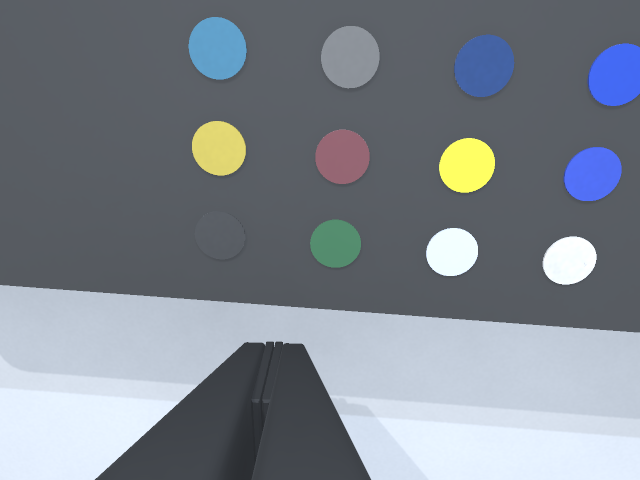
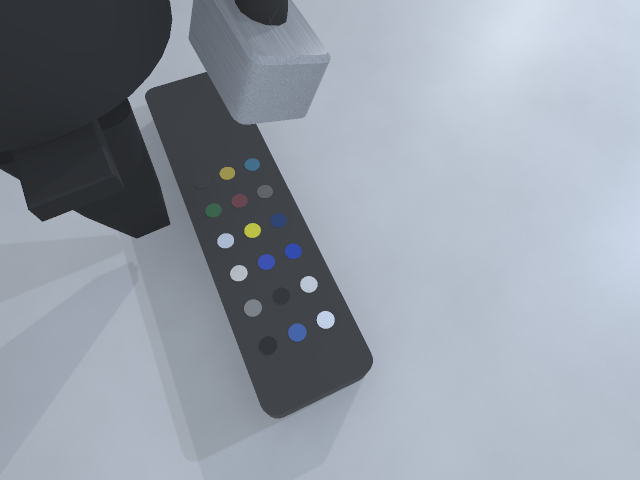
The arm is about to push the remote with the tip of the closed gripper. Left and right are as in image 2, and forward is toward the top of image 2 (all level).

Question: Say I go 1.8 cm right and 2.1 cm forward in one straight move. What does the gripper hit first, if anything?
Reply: The remote
